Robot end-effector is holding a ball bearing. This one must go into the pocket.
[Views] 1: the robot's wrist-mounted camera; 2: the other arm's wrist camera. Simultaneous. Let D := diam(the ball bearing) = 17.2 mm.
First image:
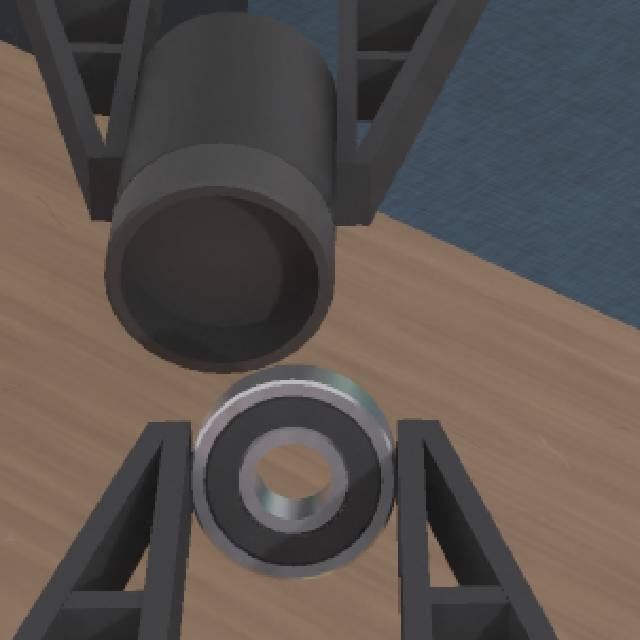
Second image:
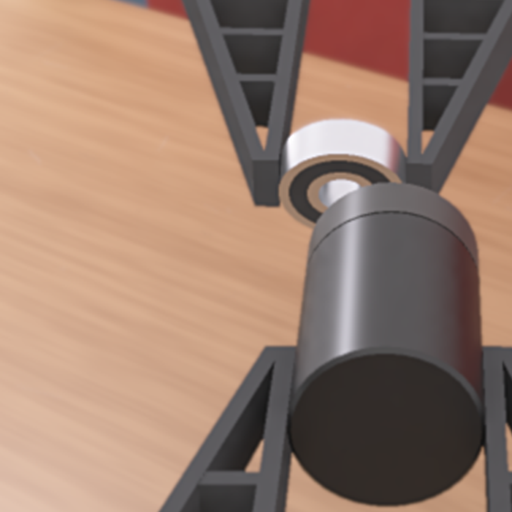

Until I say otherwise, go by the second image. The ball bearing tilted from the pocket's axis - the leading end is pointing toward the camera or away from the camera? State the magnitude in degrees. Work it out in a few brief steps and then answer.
Leading end at (342, 195)
10 mm back along its center line: (345, 140)
If it were straight, that would be at (345, 161)
The difference has a component of 23.4 px toward the camera
At about 6.39 px/mm, that's 23.4 / 6.39 = 3.7 mm
Its back end leans asin(3.7 / 10) = 22° that way, so its leading end points away from the camera
=> 22° away

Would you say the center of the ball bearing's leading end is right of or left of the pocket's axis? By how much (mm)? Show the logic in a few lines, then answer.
Leading end at (342, 195), pocket at (393, 256)
Gap along the axis ≈ 22.9 mm
Pushed straight in, it lands at (334, 283)
Its miss has a component of 57.6 px left
Scale that way ≈ 8.1 px/mm
Offset = 57.6 / 8.1 = 7.1 mm
=> 7.1 mm left

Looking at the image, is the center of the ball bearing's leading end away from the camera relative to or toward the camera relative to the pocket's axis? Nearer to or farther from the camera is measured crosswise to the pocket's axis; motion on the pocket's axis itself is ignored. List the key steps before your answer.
The second image: leading end at (342, 195), pocket at (393, 256)
The first image: leading end at (295, 462), pocket at (219, 281)
Let g be the gap along the axis, d the offset away from the second image's camera, and s the offset to the right in the second image
s ≈ -7.1 mm
In the second image it looks 7.9 mm out along the axis: 0.51 g - 0.86 d - 0.03 s = 7.9
In the first image it looks 14.8 mm out along the axis: 0.53 g + 0.84 d + 0.15 s = 14.8
Solving: g = 22.7 mm, d = 4.5 mm
=> Away

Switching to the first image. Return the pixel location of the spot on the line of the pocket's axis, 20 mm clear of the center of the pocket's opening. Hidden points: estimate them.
(208, 404)

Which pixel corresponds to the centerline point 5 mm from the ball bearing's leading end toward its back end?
(293, 477)

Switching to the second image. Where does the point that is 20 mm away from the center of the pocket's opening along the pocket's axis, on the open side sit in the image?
(396, 180)

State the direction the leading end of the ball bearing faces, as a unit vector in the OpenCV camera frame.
[0.01, 0.81, -0.59]

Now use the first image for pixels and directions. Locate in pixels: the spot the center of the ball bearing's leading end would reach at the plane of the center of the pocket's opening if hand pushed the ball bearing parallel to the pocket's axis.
(301, 318)

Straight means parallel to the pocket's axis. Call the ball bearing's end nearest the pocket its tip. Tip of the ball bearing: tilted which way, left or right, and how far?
2° to the right

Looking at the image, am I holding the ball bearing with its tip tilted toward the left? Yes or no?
No
